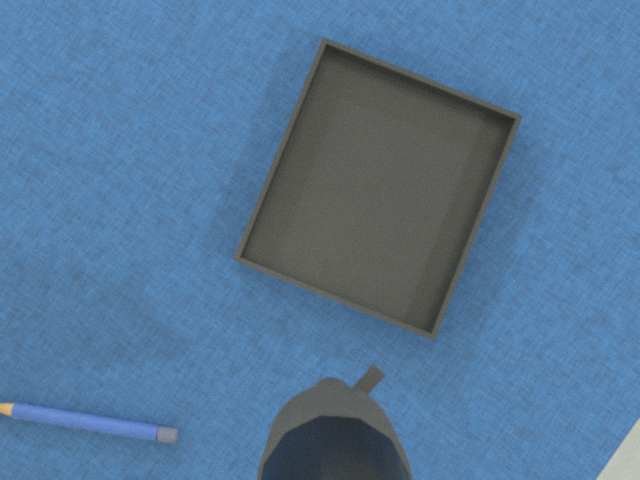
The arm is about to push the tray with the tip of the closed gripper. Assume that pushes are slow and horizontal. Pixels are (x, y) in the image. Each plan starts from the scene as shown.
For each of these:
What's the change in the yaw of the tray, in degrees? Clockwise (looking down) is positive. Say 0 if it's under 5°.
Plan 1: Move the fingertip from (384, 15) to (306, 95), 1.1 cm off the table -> -22
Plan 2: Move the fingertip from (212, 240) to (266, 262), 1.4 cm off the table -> -11
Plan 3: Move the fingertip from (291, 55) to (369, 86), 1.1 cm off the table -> 19
